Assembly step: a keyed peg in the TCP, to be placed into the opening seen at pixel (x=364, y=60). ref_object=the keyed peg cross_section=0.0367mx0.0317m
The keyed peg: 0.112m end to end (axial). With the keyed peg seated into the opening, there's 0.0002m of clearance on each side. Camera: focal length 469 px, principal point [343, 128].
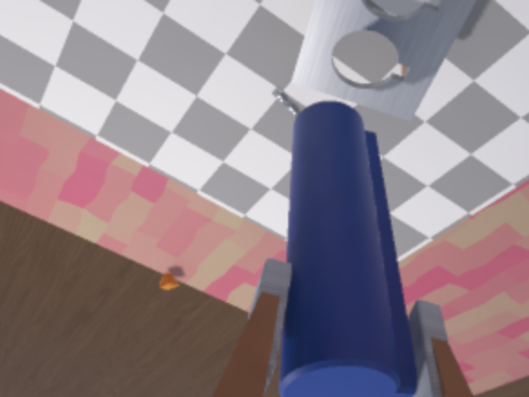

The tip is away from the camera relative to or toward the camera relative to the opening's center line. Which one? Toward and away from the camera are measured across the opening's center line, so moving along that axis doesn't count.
Away
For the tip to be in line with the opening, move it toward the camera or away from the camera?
Toward
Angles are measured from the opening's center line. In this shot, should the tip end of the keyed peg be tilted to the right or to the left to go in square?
It should be tilted to the right.
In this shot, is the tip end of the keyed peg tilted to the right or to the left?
It's tilted to the left.
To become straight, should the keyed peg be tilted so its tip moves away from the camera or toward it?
It should be tilted so its tip moves toward the camera.
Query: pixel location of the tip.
[328, 128]
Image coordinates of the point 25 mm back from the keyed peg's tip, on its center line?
[330, 166]
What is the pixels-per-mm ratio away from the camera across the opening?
1.8
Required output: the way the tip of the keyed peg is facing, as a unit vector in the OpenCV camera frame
[-0.05, -0.61, 0.79]
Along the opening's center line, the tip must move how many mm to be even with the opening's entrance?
30.2 mm
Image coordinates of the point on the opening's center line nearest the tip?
[359, 98]
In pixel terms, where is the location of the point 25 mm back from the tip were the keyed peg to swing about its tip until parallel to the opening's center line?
[320, 166]
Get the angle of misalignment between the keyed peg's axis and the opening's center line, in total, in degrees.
9.2
